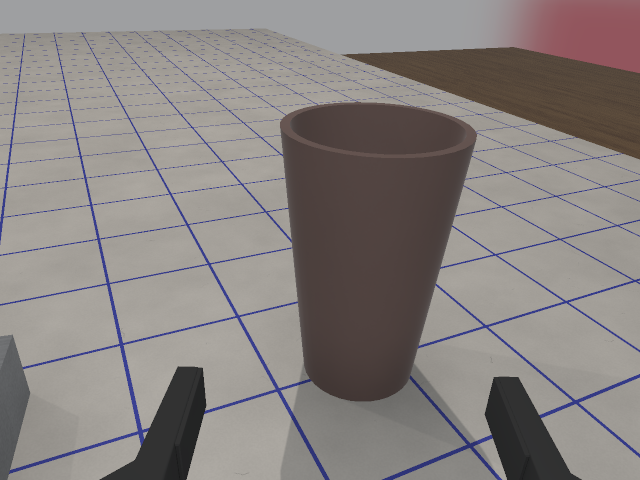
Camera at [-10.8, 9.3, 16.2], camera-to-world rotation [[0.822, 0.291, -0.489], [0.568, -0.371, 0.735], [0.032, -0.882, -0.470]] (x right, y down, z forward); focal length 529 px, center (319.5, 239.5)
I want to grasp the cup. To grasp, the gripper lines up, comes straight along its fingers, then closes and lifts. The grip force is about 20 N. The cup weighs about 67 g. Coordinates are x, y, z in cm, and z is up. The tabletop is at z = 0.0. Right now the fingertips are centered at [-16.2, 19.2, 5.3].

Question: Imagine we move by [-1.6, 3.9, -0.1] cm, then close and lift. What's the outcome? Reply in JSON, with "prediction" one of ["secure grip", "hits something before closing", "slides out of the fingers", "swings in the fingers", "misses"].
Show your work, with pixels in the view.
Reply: Open fingertips: [252, 304] and [480, 311]
Their height above the table: 5.3 cm
Way in: clear.
Between the pads: nothing. They close 0.2 cm short of it.
Answer: {"prediction": "misses"}
